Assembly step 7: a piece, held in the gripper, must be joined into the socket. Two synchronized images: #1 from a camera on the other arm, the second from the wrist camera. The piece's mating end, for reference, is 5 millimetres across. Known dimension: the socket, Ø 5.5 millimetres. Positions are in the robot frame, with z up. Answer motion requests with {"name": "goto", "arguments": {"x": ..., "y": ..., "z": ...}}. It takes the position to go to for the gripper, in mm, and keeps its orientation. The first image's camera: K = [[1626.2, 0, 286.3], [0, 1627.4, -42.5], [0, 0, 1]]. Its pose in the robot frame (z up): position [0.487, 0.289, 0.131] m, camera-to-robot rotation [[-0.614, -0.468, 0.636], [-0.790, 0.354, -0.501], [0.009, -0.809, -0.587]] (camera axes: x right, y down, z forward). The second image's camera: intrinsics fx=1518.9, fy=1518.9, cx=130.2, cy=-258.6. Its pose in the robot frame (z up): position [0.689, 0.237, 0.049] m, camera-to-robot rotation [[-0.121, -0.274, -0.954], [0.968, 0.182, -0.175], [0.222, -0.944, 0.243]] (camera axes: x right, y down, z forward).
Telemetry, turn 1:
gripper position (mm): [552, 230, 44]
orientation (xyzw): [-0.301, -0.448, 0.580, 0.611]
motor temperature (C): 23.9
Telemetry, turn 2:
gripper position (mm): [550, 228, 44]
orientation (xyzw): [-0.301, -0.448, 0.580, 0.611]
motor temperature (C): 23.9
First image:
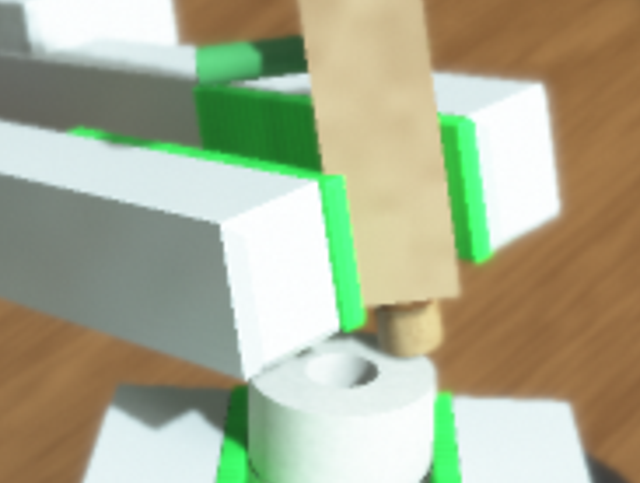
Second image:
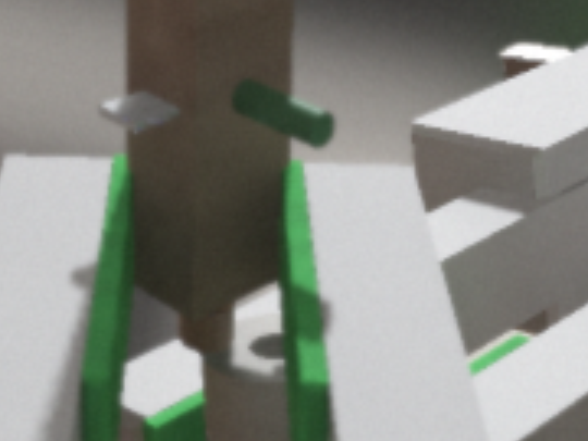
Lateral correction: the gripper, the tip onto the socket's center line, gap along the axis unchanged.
{"name": "goto", "arguments": {"x": 551, "y": 234, "z": 45}}
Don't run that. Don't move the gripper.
{"name": "goto", "arguments": {"x": 550, "y": 228, "z": 44}}
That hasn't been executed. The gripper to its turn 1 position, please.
{"name": "goto", "arguments": {"x": 552, "y": 230, "z": 44}}
